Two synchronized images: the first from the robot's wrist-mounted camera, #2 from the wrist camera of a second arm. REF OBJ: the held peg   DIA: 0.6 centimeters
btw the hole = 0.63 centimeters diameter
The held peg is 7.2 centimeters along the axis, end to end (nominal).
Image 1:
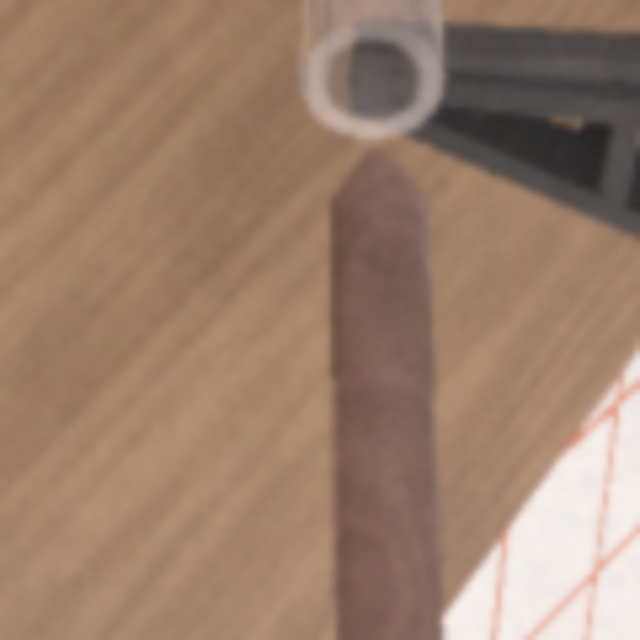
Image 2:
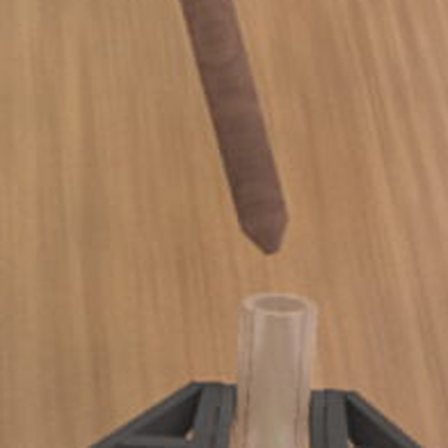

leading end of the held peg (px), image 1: [377, 157]
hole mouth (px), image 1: [372, 80]
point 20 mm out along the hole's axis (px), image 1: [373, 279]
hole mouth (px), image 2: [279, 304]
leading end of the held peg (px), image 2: [272, 251]
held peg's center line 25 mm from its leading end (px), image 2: [219, 48]
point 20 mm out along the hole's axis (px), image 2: [291, 139]
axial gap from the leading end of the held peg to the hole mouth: 6.4 mm
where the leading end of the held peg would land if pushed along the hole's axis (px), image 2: [268, 304]
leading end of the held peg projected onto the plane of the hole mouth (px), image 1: [377, 98]
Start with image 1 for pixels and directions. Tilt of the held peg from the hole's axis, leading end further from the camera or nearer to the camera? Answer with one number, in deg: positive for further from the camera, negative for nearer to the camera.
-18.3
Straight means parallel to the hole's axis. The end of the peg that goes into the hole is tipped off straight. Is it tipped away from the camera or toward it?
toward
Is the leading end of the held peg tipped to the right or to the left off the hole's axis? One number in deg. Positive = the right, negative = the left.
-0.9
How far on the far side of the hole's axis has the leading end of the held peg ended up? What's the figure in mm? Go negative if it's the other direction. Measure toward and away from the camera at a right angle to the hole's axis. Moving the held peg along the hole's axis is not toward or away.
1.4
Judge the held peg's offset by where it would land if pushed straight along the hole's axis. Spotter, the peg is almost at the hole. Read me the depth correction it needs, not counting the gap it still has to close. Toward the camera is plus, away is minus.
+1.4 mm
